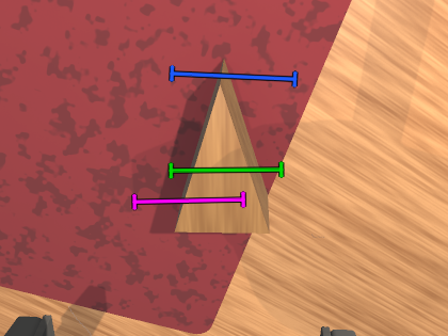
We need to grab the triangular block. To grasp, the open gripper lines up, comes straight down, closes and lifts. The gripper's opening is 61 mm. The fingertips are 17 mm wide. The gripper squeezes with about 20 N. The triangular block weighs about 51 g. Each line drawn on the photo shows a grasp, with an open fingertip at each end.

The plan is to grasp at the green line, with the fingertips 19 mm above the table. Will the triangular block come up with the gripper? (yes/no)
yes
